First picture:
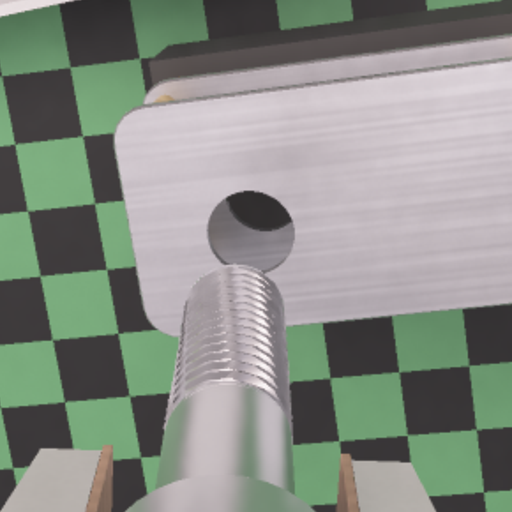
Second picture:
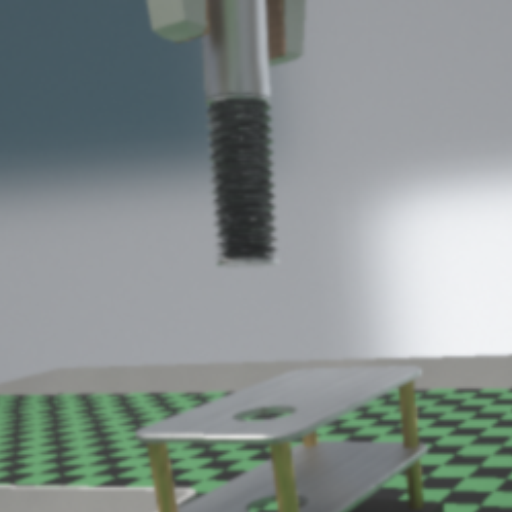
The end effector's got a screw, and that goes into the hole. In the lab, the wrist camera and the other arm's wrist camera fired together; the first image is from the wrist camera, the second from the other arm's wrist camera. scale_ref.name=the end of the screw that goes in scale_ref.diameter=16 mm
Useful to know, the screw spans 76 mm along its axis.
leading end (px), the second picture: (247, 265)
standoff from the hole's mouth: 37.3 mm
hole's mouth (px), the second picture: (265, 413)
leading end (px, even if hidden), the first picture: (234, 309)
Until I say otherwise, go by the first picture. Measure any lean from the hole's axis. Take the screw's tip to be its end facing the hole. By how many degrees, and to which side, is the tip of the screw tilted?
6° to the left
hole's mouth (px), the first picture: (250, 233)
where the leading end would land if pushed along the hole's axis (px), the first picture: (260, 229)
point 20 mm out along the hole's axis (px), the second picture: (254, 335)
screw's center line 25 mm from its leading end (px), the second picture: (241, 159)
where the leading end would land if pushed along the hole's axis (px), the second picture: (266, 411)
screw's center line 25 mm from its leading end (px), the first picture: (230, 388)
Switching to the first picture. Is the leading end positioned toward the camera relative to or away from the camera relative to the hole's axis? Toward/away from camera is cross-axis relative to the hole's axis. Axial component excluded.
toward
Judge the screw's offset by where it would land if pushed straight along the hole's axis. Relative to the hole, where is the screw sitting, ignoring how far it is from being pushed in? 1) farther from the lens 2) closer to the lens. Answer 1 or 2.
2
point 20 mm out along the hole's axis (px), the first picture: (237, 272)
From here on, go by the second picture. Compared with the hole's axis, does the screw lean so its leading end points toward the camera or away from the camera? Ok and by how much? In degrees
toward, 5 degrees
